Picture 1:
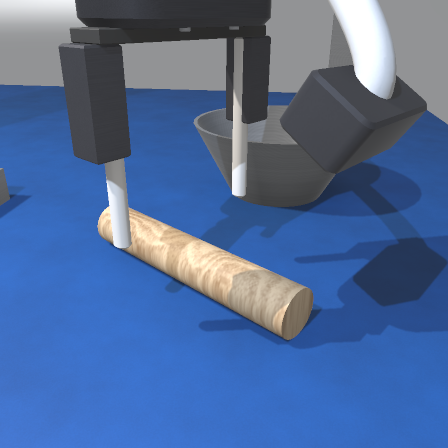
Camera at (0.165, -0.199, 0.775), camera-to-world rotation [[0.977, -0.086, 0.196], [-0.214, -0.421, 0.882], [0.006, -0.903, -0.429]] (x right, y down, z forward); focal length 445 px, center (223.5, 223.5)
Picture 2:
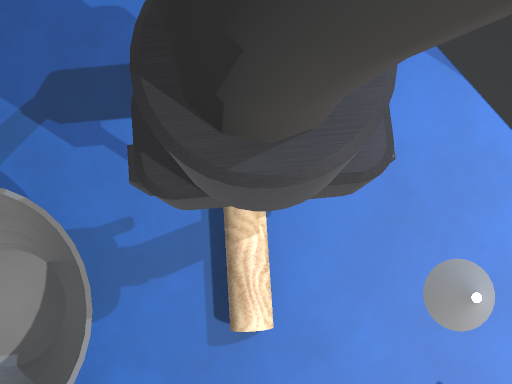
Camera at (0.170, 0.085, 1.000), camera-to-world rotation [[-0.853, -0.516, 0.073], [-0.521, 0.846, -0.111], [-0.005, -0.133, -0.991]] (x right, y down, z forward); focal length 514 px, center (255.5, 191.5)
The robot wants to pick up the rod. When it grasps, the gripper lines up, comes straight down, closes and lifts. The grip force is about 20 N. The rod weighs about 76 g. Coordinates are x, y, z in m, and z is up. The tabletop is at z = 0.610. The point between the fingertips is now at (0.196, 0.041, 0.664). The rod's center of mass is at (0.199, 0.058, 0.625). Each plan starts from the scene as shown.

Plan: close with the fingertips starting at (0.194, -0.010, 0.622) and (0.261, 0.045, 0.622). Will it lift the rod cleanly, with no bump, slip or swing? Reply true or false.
true

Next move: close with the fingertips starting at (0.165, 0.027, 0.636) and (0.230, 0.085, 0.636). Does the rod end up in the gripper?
No

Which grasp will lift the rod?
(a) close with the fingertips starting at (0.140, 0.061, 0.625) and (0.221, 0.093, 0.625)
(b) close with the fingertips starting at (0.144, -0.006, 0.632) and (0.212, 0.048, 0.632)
(a)

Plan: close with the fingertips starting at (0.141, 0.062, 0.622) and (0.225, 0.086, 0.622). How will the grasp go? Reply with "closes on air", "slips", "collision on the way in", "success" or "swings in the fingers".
success

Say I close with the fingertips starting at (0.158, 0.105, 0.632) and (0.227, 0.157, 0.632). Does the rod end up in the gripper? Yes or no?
No

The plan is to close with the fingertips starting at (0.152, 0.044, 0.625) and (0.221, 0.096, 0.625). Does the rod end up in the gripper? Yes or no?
Yes
